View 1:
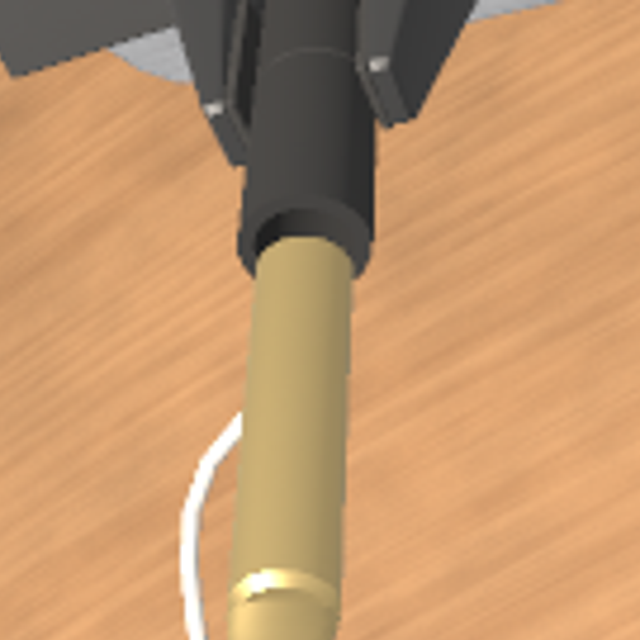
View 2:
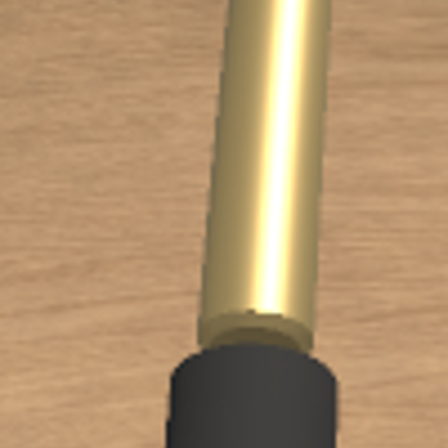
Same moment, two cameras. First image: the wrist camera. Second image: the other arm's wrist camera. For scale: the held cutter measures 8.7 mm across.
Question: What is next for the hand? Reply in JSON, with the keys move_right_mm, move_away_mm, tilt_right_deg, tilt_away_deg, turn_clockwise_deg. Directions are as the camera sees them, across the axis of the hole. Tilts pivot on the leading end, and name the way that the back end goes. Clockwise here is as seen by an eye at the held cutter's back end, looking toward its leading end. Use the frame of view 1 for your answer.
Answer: {"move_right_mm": -0.1, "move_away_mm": 0.0, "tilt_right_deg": 0, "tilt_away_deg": 0, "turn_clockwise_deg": 0}
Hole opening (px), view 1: (304, 246)
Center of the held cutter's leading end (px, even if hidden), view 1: (304, 266)
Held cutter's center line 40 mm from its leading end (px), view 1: (284, 607)
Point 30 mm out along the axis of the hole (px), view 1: (289, 483)
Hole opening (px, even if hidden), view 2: (254, 386)
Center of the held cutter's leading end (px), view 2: (254, 350)
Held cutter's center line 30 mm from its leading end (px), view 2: (277, 39)
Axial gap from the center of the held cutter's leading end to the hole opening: 3.0 mm
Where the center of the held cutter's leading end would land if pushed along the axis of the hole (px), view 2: (252, 386)
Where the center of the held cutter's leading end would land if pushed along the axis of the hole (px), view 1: (306, 246)
